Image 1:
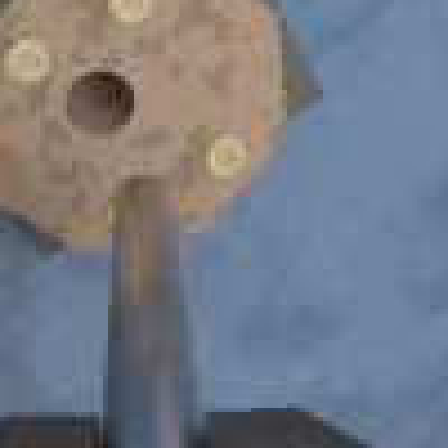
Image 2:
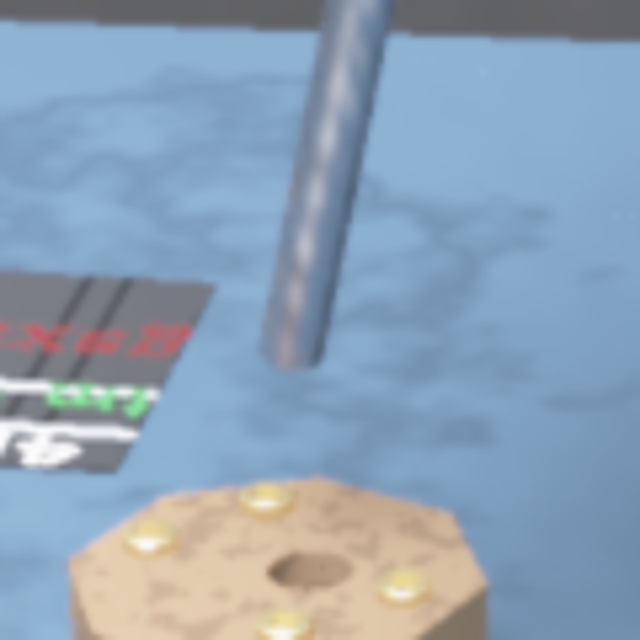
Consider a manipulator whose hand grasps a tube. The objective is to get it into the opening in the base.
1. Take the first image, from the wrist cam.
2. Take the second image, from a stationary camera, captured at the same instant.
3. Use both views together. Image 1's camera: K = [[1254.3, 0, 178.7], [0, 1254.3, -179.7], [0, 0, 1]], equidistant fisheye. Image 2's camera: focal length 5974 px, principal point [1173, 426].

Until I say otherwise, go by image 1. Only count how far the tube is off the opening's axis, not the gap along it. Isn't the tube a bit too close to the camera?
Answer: No
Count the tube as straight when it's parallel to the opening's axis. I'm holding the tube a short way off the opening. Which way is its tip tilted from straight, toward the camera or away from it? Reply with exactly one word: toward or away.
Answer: away
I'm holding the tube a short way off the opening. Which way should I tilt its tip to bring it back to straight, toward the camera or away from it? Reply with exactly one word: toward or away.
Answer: toward
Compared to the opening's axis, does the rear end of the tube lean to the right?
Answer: No
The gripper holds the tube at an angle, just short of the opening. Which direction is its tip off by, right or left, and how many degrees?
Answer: Right, 6 degrees
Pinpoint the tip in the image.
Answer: [145, 203]
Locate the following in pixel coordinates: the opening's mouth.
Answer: [100, 103]
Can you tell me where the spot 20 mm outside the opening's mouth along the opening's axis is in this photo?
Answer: [127, 174]
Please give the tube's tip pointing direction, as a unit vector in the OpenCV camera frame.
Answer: [-0.03, 0.01, 1.00]
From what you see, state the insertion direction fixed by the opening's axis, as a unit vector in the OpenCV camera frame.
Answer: [-0.21, -0.19, 0.96]
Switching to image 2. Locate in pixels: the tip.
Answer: [290, 351]
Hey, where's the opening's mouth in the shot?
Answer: [310, 570]
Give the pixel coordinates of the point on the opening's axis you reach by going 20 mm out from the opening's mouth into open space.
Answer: [304, 401]
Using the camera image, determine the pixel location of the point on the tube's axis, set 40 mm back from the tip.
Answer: [353, 36]
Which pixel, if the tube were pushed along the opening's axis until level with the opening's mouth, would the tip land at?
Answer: [299, 567]
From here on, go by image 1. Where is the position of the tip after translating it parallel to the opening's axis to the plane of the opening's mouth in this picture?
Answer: [108, 110]
